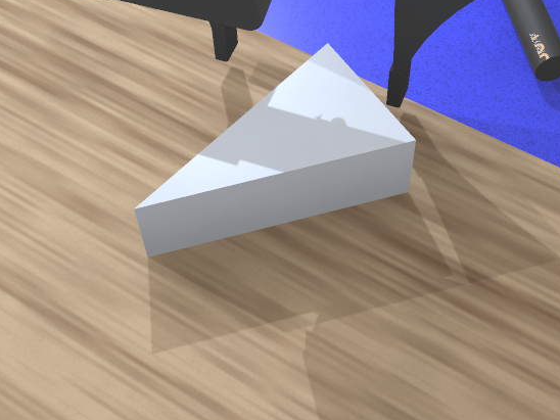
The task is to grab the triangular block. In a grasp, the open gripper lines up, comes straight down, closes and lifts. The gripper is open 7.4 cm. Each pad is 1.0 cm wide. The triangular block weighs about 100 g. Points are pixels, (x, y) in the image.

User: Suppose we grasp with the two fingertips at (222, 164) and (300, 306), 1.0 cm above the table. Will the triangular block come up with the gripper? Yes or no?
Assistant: Yes
